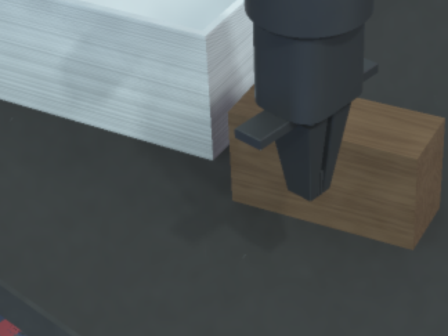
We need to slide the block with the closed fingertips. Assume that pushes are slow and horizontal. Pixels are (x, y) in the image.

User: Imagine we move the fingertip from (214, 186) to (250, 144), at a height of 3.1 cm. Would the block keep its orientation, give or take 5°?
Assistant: No.
